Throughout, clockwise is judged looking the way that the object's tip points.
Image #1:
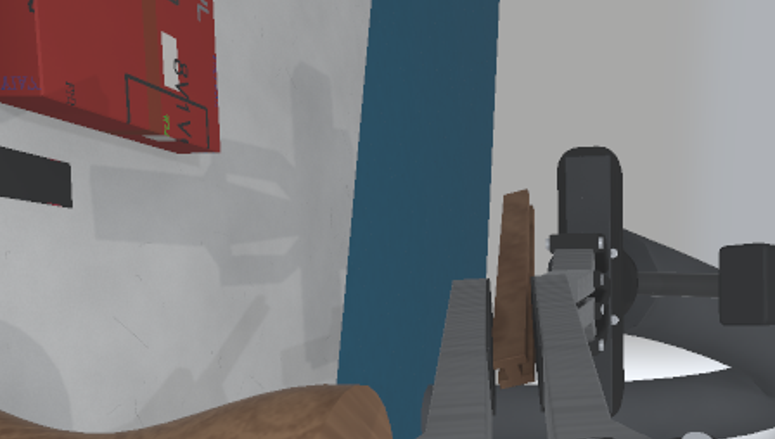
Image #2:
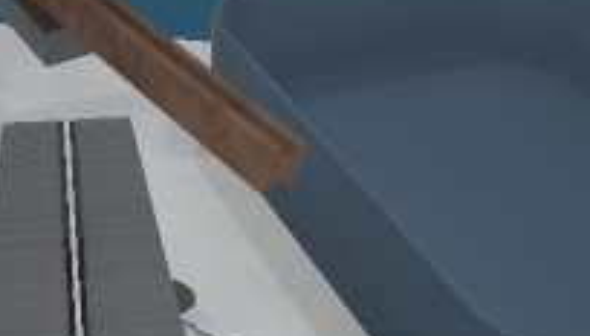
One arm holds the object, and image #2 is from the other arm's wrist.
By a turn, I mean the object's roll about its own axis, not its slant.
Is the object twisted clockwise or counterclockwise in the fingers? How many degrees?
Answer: counterclockwise, 15°
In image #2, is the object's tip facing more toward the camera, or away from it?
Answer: toward
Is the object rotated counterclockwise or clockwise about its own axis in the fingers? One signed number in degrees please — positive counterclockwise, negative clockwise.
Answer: 15
